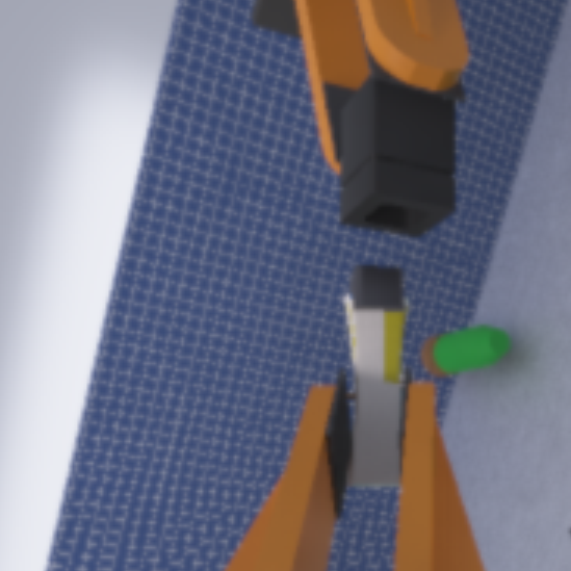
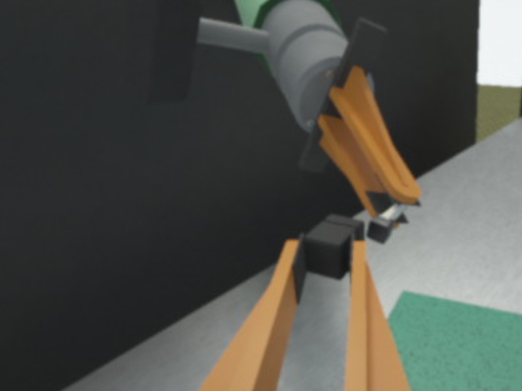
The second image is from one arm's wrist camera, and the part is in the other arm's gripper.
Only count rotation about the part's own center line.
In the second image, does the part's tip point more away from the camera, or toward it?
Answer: Toward

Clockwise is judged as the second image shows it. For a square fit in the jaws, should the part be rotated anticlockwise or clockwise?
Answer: Clockwise

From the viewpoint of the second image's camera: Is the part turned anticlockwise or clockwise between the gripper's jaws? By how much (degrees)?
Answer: 14.8° anticlockwise

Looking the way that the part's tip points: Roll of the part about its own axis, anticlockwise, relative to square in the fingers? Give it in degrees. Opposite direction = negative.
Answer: -14.8
